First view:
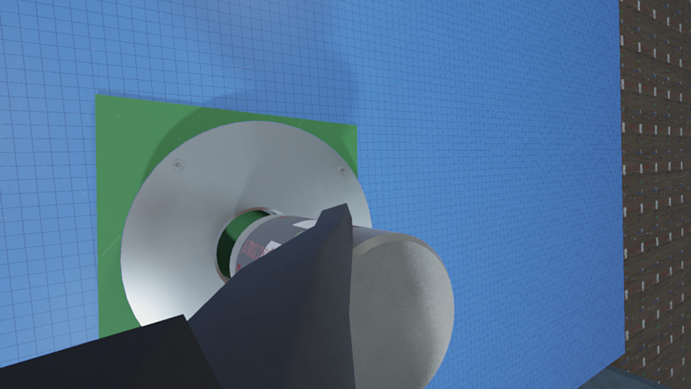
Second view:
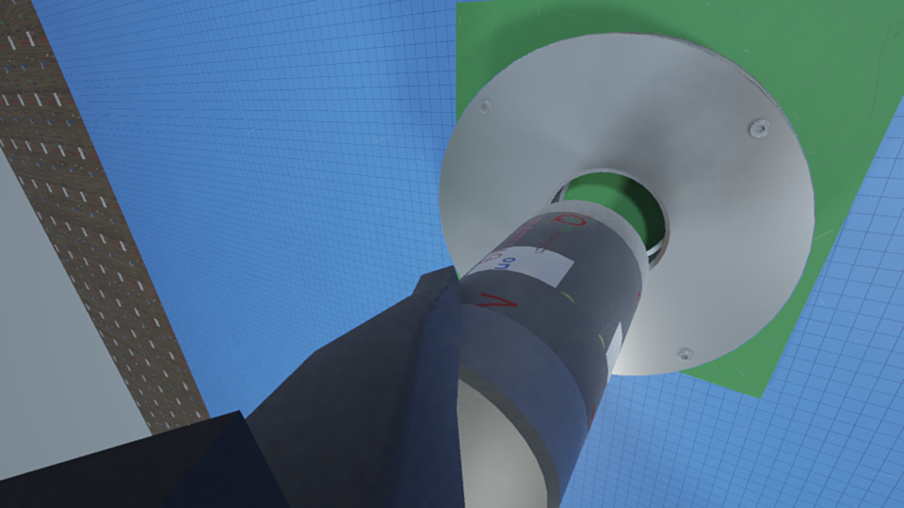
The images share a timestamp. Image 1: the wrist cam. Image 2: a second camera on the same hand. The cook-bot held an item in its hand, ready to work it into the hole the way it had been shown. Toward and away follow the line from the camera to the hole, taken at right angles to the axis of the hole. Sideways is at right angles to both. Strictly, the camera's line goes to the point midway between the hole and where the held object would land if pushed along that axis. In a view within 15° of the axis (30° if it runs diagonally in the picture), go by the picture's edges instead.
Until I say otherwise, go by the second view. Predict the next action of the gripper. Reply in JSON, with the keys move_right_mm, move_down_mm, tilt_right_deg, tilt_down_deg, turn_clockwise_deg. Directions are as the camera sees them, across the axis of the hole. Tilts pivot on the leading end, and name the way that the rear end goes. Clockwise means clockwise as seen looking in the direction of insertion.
{"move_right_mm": -0.2, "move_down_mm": 0.0, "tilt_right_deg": 0, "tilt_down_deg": 0, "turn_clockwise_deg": 0}
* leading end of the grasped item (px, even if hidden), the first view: (277, 260)
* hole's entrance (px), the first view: (259, 250)
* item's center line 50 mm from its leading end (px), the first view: (314, 280)
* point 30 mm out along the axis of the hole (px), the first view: (273, 258)
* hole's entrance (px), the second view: (601, 229)
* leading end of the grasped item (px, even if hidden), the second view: (578, 260)
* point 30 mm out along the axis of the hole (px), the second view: (583, 254)
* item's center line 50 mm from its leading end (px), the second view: (533, 323)
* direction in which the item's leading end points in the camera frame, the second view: [0.53, -0.41, 0.74]
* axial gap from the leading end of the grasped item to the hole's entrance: 36.6 mm
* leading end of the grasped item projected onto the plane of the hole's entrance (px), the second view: (601, 229)
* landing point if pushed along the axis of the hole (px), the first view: (259, 250)
